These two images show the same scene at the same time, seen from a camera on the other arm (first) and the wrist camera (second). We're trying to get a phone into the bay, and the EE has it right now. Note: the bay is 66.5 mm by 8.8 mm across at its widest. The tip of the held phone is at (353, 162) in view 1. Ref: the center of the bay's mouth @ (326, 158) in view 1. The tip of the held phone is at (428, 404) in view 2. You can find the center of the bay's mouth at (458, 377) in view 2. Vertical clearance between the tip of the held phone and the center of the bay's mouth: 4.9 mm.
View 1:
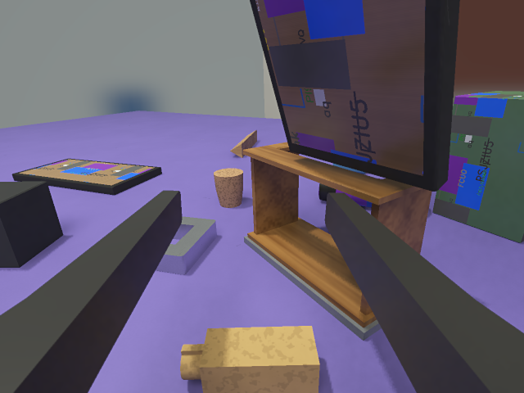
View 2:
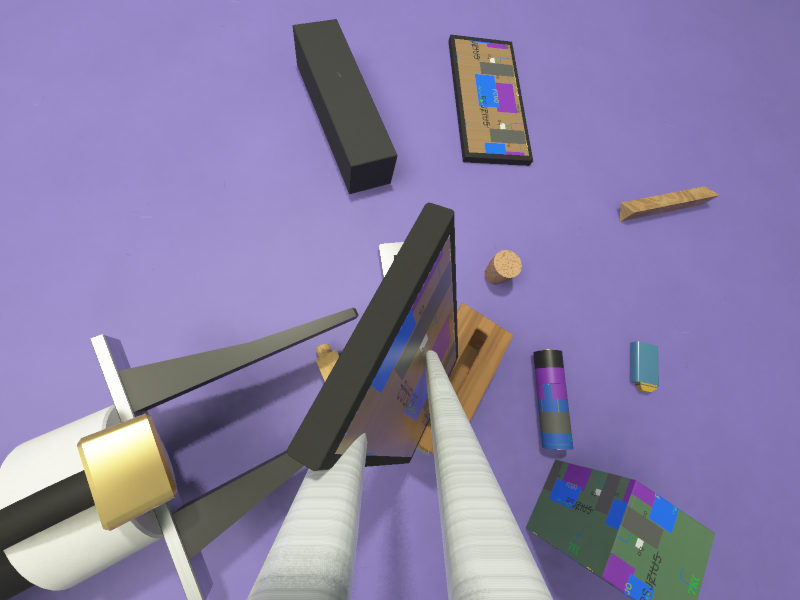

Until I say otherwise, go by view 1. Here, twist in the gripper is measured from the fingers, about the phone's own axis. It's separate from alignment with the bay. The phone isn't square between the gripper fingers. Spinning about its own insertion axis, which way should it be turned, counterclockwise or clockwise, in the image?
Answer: counterclockwise

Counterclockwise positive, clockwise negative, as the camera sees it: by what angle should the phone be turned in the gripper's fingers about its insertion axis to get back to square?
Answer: 27°

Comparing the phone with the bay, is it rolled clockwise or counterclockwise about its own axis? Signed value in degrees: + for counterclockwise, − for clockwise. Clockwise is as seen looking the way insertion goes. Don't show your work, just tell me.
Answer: 4

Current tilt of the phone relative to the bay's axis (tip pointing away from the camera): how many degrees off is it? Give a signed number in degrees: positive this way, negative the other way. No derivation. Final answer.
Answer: 16

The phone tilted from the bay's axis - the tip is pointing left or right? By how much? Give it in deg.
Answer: right, 11 deg

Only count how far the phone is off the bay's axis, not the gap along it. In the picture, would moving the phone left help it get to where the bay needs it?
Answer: Yes

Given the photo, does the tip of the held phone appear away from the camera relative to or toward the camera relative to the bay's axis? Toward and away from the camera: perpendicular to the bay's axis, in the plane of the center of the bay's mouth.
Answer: toward

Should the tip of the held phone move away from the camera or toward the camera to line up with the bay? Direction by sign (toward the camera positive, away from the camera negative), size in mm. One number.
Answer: -22.4
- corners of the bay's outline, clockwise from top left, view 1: (276, 148), (289, 145), (395, 174), (380, 178)
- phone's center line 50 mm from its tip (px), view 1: (333, 18)
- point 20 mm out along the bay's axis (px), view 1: (328, 114)
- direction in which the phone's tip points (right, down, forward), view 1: [0.29, 0.78, 0.56]
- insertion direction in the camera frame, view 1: [0.03, 0.93, 0.37]
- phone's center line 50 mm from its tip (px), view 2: (419, 389)
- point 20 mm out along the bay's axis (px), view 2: (469, 374)
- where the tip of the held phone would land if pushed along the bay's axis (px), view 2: (426, 404)
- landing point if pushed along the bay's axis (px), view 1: (352, 174)

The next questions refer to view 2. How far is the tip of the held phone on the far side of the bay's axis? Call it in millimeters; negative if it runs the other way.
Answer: -21.4

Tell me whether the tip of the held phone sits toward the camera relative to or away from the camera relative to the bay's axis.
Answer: toward
